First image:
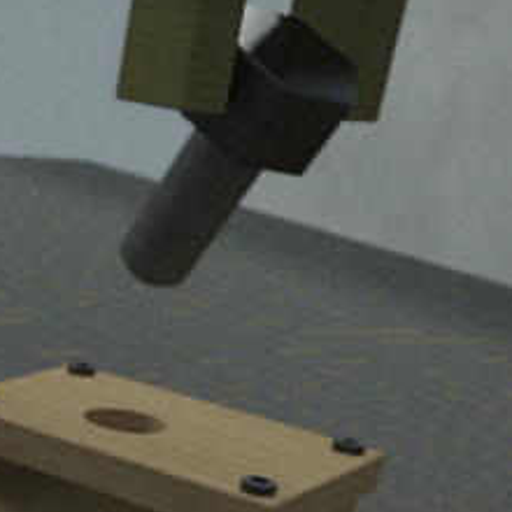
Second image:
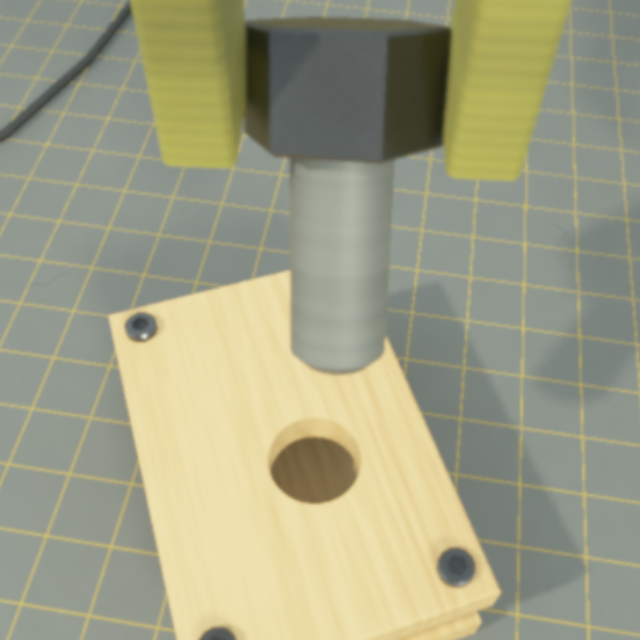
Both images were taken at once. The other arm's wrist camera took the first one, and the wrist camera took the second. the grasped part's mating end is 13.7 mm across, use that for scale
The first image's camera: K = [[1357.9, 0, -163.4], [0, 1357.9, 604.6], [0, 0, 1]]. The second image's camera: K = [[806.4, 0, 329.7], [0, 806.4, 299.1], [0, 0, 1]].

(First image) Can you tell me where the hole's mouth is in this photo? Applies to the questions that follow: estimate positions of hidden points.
[124, 420]
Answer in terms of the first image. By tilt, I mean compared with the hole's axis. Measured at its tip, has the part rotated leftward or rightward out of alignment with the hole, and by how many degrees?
Leftward, 21°
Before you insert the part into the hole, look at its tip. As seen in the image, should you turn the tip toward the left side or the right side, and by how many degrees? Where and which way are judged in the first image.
The right side, 21 degrees
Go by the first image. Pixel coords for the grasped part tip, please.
[147, 268]
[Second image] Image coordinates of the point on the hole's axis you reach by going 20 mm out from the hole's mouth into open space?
[315, 403]
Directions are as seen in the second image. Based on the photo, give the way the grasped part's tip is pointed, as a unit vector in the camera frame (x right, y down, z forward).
[-0.02, 0.92, 0.38]
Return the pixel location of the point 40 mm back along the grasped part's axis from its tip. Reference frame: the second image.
[344, 74]
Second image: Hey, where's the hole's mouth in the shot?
[314, 459]
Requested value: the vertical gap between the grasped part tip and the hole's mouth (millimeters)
30.1 mm
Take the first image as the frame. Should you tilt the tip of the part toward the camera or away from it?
toward
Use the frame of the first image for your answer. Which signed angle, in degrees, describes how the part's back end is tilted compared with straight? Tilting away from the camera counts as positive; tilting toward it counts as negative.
-24°
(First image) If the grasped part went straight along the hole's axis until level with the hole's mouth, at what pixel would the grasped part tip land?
[118, 424]
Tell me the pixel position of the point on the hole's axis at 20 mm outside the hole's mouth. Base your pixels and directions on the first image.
[143, 319]
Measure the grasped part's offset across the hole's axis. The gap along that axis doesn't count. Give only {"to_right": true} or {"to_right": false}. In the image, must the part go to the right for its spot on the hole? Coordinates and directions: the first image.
{"to_right": true}
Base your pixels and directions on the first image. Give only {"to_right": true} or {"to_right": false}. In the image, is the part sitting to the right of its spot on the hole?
{"to_right": false}
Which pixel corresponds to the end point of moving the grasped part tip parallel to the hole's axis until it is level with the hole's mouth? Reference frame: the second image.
[332, 450]
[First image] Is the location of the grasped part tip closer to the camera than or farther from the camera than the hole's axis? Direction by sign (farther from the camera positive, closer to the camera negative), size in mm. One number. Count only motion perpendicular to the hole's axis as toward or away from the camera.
-3.4
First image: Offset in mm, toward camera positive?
3.4 mm
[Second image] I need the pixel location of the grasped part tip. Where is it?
[337, 359]
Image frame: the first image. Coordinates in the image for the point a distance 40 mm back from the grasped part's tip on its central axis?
[272, 84]
